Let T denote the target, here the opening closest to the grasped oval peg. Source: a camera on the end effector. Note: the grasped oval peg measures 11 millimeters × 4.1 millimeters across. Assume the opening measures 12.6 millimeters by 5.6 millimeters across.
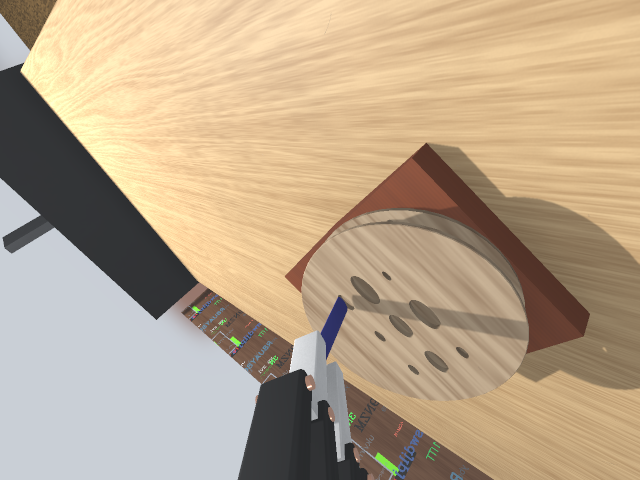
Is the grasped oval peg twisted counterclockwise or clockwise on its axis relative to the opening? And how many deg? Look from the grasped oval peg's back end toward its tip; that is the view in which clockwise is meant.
clockwise, 23°
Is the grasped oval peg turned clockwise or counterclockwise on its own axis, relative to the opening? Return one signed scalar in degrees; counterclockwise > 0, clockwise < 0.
-23
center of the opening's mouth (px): (346, 302)
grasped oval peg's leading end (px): (342, 304)
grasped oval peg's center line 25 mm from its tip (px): (327, 336)
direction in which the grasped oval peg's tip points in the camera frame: [0.37, -0.53, 0.77]
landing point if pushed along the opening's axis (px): (344, 300)
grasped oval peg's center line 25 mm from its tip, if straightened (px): (325, 334)
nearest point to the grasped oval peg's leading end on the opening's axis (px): (344, 306)
